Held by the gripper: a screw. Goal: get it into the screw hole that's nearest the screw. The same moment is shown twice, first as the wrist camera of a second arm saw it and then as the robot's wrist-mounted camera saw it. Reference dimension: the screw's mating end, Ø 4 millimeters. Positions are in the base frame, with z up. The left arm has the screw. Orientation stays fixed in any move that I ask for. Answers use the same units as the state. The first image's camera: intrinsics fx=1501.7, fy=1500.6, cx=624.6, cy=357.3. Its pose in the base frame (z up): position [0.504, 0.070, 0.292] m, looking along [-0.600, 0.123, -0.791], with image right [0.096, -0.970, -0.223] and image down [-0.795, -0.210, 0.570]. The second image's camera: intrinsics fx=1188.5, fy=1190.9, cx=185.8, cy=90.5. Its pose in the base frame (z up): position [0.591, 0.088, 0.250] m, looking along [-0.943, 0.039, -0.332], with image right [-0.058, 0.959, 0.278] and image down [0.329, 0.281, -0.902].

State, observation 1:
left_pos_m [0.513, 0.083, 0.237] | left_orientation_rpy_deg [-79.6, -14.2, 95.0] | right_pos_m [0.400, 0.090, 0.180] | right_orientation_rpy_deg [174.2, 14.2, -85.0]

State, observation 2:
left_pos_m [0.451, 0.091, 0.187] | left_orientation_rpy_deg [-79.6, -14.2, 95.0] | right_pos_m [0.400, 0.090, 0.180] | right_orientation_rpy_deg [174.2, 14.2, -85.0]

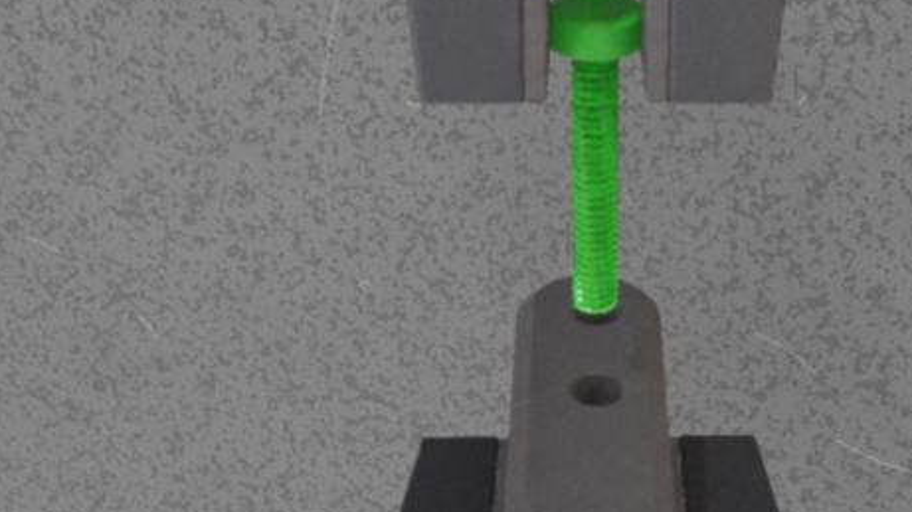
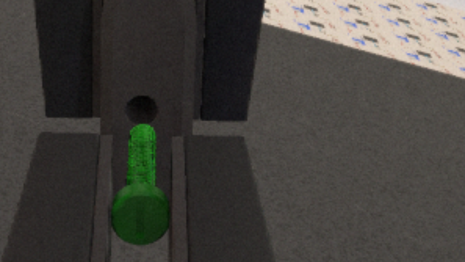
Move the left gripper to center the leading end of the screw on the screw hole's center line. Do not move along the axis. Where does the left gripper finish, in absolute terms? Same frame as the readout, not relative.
[0.451, 0.091, 0.187]
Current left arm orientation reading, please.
[-79.6, -14.2, 95.0]
